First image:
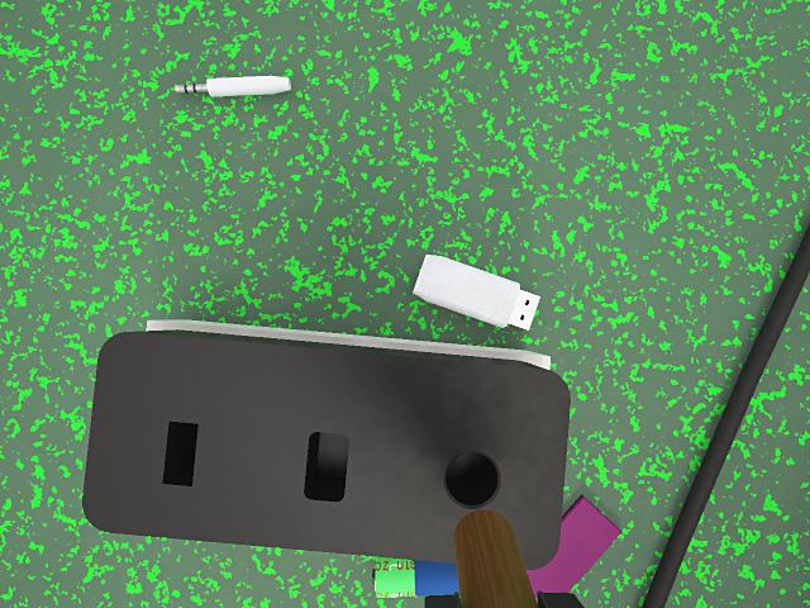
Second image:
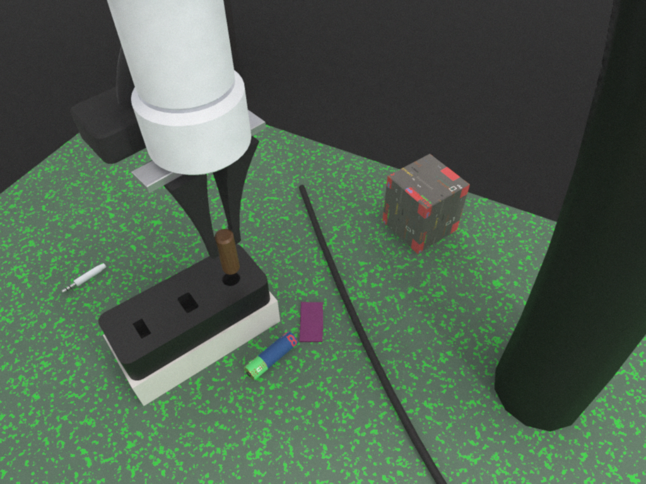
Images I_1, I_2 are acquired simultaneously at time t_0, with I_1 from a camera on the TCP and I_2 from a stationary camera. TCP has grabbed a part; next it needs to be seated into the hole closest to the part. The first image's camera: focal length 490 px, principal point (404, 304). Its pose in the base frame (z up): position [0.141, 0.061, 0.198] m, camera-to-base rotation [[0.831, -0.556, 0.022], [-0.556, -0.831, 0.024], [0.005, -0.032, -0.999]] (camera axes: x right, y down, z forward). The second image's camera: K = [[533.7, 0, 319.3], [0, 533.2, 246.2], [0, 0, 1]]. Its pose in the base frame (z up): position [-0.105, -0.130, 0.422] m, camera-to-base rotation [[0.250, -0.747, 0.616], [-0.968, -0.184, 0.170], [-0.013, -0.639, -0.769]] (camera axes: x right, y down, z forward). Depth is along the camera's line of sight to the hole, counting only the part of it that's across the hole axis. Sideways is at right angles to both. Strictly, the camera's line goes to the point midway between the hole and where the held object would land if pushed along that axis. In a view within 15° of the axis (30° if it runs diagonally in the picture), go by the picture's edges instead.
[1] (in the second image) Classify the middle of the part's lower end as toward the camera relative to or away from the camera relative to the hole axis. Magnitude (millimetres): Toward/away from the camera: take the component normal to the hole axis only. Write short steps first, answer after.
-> The second image: tip at (231, 268), hole at (230, 278)
The first image: tip at (483, 534), hole at (472, 480)
Let g be the gap along the axis, d the offset away from the second image's camera, and s the offset to the right in the second image
s ≈ 2.1 mm
In the second image it looks 7.9 mm out along the axis: 0.61 g + 0.79 d = 7.9
In the first image it looks 11.8 mm out along the axis: 0.33 g - 0.62 d + 0.71 s = 11.8
Solving: g = 20.4 mm, d = -5.8 mm
Answer: toward, 5.8 mm

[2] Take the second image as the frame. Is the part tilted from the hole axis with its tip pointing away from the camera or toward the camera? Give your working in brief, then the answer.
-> If it were straight, the part would be seen about 39° from end-on
It's seen about 32° from end-on
Its back end leans 39 - 32 = 7° toward the camera, so its tip points away from the camera
Answer: away

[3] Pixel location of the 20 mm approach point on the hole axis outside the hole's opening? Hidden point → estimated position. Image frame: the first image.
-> (484, 507)

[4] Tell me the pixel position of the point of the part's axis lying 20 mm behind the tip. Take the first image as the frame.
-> (495, 590)

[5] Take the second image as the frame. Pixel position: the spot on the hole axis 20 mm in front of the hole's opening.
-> (227, 263)

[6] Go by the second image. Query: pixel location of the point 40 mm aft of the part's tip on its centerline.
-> (224, 240)

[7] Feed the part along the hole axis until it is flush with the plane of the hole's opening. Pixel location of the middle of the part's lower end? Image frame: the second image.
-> (234, 283)

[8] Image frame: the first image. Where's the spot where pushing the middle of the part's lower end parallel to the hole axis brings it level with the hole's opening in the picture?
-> (470, 502)
